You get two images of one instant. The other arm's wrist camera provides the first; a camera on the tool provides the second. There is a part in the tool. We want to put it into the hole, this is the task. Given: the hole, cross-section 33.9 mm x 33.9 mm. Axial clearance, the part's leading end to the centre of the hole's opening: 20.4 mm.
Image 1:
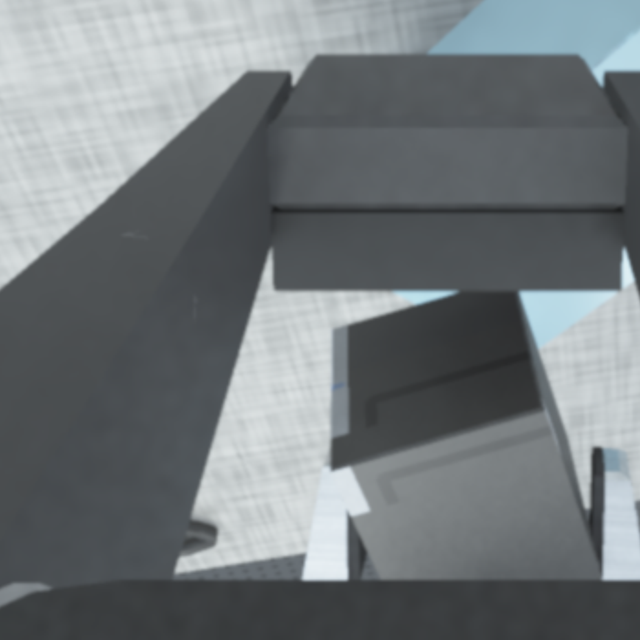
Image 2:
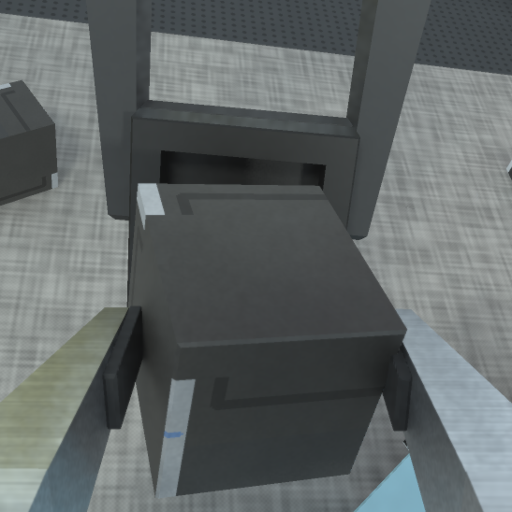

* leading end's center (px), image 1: (428, 364)
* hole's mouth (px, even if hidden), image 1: (447, 234)
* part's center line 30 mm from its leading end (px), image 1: (480, 496)
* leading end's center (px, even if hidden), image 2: (218, 257)
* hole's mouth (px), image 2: (237, 235)
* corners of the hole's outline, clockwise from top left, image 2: (160, 150), (326, 164), (307, 313), (155, 300)
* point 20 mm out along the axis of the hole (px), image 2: (234, 270)
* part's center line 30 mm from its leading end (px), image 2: (261, 376)
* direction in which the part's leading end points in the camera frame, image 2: [-0.26, -0.61, 0.75]
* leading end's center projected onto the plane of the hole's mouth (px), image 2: (224, 223)
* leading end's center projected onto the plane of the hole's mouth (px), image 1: (427, 239)

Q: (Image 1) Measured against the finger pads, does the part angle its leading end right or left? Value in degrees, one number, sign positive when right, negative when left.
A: -15

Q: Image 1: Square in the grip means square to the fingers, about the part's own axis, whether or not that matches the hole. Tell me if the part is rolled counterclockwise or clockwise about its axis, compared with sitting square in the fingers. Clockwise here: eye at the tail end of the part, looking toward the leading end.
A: clockwise

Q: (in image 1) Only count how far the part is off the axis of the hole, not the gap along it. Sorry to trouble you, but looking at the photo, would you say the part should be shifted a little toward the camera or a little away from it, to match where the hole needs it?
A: away

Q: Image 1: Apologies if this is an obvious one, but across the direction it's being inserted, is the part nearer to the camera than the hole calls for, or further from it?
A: nearer

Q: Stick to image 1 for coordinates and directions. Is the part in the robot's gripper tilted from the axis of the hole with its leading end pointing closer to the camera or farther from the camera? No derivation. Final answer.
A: closer

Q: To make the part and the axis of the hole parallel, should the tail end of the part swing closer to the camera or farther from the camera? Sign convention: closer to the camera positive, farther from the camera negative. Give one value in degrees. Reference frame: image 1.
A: 16

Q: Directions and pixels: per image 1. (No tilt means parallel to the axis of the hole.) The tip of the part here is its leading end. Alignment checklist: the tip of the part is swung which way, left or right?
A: left

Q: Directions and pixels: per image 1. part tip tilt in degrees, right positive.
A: -17

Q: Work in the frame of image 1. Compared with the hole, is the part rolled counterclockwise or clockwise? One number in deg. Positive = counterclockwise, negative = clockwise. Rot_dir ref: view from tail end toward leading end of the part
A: -3

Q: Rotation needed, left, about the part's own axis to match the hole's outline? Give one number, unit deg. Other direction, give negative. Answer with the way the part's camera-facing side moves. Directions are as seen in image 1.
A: 3

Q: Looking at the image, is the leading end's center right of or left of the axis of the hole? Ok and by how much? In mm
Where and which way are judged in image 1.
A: left, 3 mm

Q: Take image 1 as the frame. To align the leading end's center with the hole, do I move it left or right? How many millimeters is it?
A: right, 3 mm

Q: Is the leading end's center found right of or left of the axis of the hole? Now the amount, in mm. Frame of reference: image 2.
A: left, 3 mm
